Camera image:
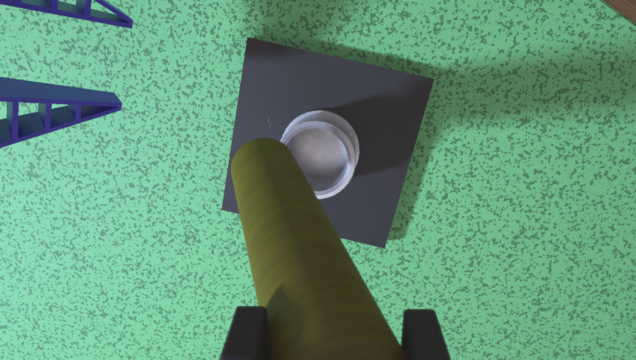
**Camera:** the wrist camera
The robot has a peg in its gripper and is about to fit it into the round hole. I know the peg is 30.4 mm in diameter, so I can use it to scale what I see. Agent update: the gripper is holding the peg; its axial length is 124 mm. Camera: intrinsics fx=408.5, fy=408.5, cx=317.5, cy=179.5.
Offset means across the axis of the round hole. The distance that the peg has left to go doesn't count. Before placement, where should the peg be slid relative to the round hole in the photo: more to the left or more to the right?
It should be slid more to the right.
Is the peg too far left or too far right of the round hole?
left
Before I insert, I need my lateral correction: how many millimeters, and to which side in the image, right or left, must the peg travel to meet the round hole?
22.3 mm, right
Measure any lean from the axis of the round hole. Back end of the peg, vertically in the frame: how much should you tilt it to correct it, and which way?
9.5°, up
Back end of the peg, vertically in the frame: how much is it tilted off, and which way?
9.5°, down
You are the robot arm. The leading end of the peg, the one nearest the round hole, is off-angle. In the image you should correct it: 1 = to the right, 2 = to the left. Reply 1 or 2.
1
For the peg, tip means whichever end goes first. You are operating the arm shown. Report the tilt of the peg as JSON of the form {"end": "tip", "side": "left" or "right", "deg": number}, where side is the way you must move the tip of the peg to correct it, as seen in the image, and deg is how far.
{"end": "tip", "side": "right", "deg": 21.0}
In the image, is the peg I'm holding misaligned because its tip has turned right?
No
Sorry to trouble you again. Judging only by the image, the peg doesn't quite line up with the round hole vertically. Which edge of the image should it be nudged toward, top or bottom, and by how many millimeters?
Bottom, 3.9 mm
